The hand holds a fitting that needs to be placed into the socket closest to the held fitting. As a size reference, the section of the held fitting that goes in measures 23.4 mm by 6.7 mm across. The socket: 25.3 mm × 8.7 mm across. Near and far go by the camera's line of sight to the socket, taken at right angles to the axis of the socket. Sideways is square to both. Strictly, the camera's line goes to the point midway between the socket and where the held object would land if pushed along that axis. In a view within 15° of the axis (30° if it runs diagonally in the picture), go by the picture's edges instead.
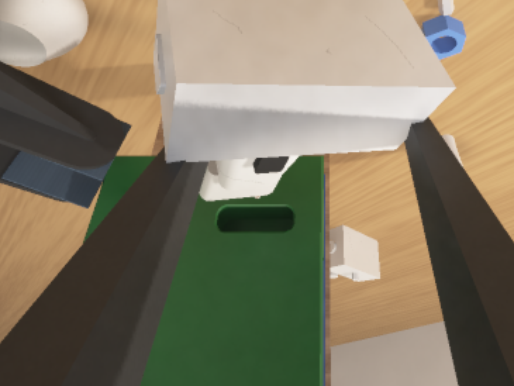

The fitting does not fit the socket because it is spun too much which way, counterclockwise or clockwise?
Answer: counterclockwise
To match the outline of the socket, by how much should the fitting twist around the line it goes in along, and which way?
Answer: Clockwise, 17°.
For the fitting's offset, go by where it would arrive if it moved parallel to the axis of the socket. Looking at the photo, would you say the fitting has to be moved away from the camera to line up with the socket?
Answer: No
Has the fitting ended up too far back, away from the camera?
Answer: Yes
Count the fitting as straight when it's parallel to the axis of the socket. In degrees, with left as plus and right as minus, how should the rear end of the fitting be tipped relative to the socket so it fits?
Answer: +22°
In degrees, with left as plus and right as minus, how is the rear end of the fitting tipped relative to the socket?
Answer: -22°
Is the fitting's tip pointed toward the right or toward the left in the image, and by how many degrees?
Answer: Toward the left, 22°
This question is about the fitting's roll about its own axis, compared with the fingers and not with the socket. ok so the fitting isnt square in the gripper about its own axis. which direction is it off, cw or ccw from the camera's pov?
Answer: ccw
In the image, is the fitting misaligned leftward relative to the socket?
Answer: Yes
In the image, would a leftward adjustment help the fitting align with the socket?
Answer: No
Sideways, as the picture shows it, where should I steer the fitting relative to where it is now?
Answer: Further right
